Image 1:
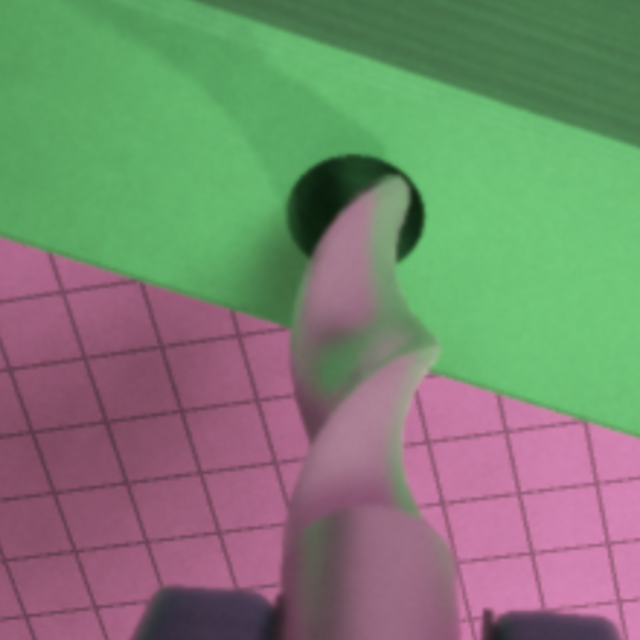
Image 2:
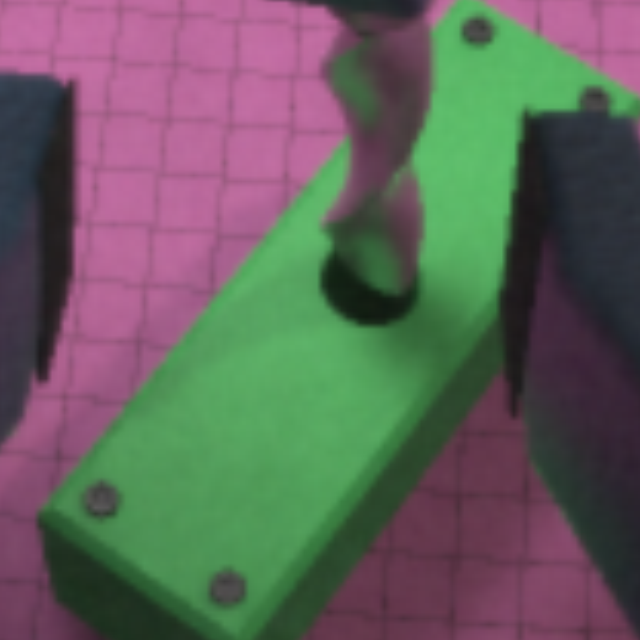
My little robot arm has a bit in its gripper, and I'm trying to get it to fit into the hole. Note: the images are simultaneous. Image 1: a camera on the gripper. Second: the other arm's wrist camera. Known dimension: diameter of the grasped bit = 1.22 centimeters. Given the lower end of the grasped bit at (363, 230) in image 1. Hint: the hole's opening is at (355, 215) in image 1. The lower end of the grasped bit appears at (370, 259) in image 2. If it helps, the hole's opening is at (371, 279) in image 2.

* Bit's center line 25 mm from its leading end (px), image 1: (365, 375)
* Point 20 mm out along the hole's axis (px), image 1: (341, 341)
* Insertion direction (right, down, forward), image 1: [0.09, -0.62, 0.78]
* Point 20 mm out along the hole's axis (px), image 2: (384, 202)
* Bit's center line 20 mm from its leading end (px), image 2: (373, 167)
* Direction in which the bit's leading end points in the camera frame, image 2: [0.05, 0.61, 0.79]
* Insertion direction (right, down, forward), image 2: [0.00, 0.54, 0.84]
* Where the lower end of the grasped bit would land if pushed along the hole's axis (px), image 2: (368, 272)
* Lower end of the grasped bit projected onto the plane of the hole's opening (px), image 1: (365, 210)
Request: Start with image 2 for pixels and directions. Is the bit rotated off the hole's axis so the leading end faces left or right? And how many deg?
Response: 4° right
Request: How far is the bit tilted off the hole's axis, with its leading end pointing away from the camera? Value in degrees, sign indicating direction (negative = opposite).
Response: -4
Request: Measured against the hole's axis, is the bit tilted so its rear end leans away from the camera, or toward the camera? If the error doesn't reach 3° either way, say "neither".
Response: Away
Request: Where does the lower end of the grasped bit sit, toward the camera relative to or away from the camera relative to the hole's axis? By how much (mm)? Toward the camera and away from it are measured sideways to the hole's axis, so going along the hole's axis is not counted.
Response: 1 mm away
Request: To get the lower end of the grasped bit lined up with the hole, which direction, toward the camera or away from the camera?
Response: Toward
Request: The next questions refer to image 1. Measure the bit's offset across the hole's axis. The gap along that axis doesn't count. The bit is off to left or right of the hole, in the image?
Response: Right
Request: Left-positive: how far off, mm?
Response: -1 mm
